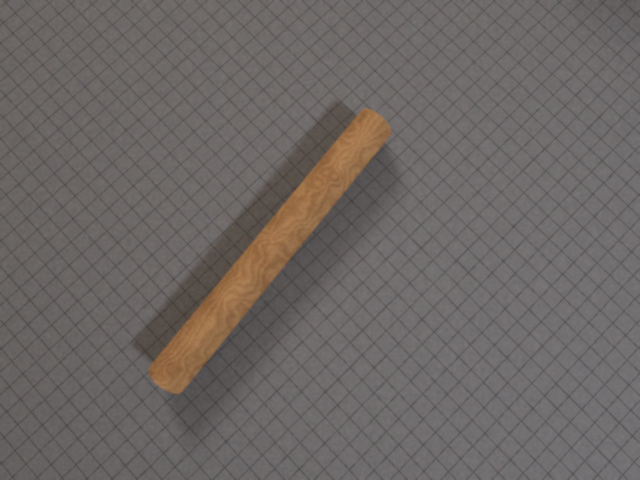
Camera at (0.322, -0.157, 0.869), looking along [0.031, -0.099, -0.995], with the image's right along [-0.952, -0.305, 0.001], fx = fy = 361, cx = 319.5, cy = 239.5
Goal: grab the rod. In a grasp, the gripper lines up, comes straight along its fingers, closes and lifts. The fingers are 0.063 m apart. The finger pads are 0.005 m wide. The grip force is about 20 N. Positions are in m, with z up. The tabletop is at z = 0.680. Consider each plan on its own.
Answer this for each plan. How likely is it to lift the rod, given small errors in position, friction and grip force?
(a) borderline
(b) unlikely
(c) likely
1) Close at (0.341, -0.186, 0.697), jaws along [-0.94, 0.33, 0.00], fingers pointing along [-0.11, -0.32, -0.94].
b
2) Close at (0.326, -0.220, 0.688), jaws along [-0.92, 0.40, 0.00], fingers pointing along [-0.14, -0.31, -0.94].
c
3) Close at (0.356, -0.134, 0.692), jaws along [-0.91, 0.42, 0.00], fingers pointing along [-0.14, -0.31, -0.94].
a
